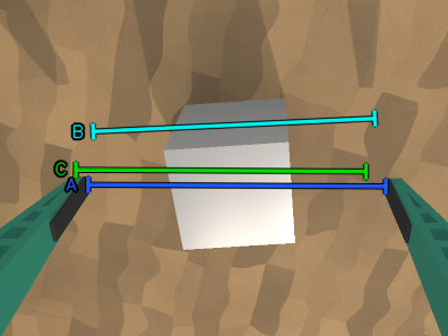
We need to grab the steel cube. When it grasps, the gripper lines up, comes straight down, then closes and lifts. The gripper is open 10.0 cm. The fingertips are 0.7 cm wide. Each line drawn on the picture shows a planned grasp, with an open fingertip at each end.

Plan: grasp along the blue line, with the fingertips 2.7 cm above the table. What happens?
It's held firmly, and lifts cleanly.
